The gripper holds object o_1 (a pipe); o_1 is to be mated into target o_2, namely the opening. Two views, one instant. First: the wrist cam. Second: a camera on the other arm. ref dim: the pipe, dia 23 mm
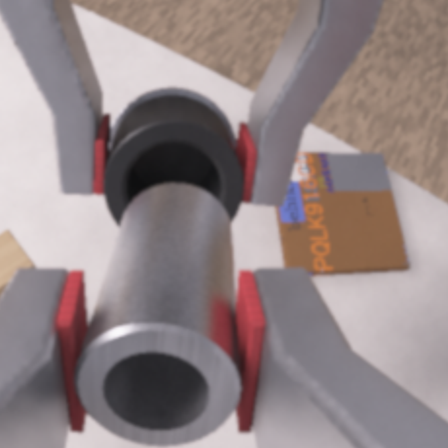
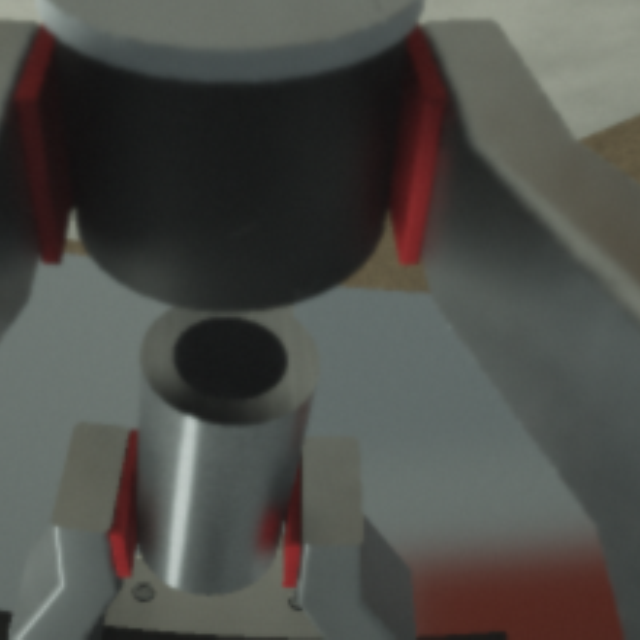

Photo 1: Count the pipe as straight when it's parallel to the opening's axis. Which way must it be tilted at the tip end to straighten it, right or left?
left
